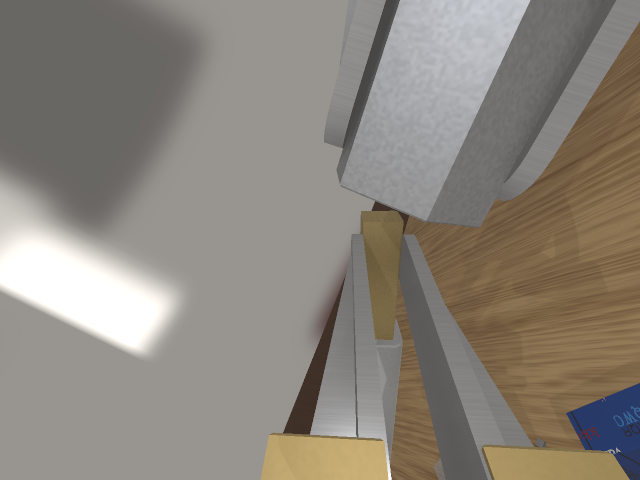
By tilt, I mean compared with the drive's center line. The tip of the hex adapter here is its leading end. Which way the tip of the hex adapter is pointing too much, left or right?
It points too much to the left.
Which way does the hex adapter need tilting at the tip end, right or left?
Right
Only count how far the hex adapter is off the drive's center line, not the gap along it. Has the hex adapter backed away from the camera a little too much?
No
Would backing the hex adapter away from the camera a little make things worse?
No
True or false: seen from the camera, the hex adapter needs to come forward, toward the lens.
False
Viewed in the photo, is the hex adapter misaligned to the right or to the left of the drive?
Right
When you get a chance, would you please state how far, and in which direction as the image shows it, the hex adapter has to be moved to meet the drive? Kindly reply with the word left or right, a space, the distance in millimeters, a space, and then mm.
left 4 mm
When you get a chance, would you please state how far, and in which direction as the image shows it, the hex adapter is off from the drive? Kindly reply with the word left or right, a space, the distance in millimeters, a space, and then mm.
right 4 mm
